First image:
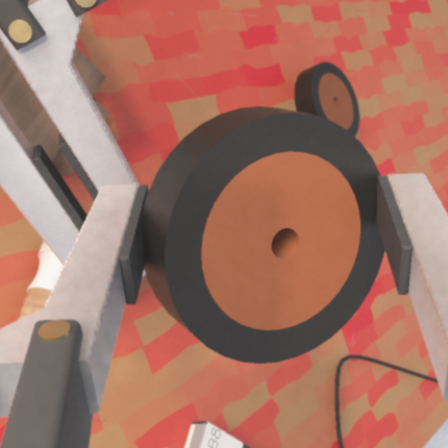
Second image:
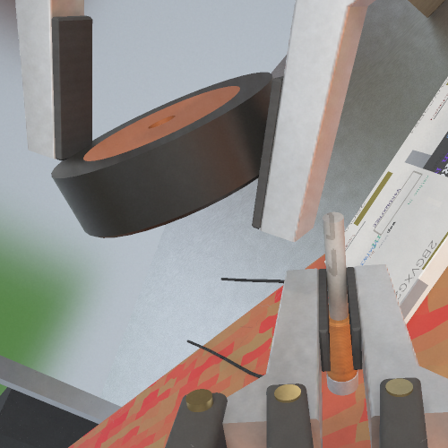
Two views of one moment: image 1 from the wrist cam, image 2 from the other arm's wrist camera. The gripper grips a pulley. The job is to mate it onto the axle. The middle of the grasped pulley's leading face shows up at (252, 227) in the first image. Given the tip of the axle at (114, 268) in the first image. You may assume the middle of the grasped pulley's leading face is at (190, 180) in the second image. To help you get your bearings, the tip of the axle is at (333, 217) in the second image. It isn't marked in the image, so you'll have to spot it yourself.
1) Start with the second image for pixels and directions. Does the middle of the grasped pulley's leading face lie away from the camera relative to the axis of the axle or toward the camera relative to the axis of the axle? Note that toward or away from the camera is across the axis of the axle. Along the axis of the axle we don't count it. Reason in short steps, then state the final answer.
The second image: leading end at (190, 180), axle at (333, 217)
The first image: leading end at (252, 227), axle at (114, 268)
Let g be the gap along the axis, d the offset away from the second image's camera, and s the offset to the right in the second image
s ≈ -30.9 mm
In the second image it looks 10.3 mm out along the axis: 0.86 g + 0.5 d + 0.06 s = 10.3
In the first image it looks 29.1 mm across the axis (right is positive): 0.62 d - 0.78 s = 29.1
Solving: g = 9.4 mm, d = 8.1 mm
So: away
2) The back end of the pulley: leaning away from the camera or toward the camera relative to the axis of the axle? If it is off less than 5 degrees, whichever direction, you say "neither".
away
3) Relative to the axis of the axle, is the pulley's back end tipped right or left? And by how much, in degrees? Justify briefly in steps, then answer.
Leading end at (190, 180)
10 mm back along its center line: (170, 139)
If it were straight, that would be at (181, 138)
The difference has a component of 12.2 px left
At about 4.63 px/mm, that's 12.2 / 4.63 = 2.6 mm
Its back end leans asin(2.6 / 10) = 15° that way, so its leading end points right
So: left, 15 degrees
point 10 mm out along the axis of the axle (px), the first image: (113, 283)
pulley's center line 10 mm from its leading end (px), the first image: (275, 238)
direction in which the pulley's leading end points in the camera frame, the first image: [-0.48, -0.28, 0.83]
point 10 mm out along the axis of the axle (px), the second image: (330, 177)
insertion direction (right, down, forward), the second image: [0.08, 0.77, 0.63]
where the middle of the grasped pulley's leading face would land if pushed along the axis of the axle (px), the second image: (198, 217)
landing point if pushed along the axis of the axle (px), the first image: (245, 216)
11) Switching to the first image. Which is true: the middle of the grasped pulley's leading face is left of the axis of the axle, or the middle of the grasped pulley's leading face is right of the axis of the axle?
right
